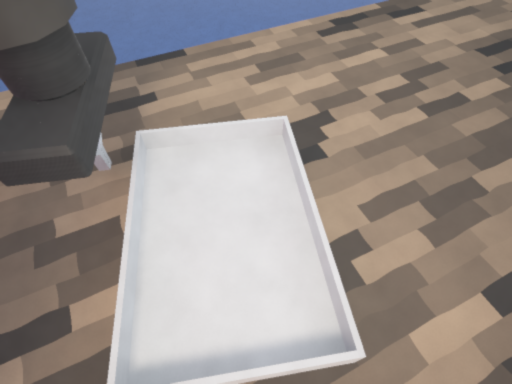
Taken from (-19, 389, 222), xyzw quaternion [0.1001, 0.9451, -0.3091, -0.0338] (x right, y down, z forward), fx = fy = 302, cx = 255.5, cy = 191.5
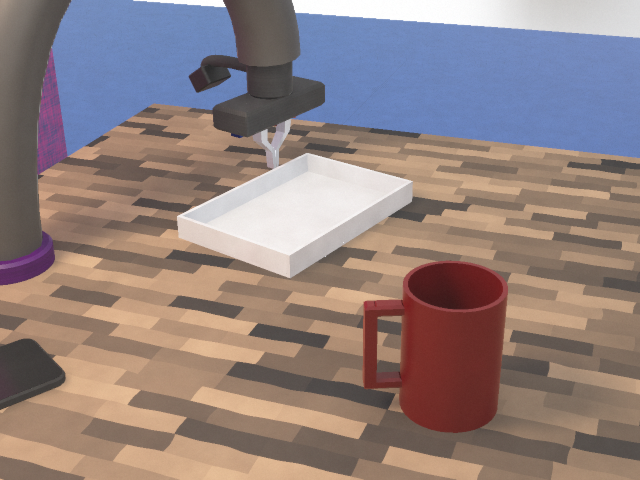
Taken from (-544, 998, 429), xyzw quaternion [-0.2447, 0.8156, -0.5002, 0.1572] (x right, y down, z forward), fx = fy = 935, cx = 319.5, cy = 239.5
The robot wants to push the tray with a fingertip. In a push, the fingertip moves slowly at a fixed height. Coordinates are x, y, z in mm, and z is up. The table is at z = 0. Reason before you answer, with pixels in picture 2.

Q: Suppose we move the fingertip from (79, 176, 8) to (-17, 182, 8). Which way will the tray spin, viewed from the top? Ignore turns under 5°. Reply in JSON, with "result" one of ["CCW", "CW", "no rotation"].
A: Center of mass: (299, 213)
Path: (273, 166) to (338, 185)
Looking along the push, its line passes 82 mm left of the center of mass.
Pushing on the left turns it clockwise.
Answer: {"result": "CW"}
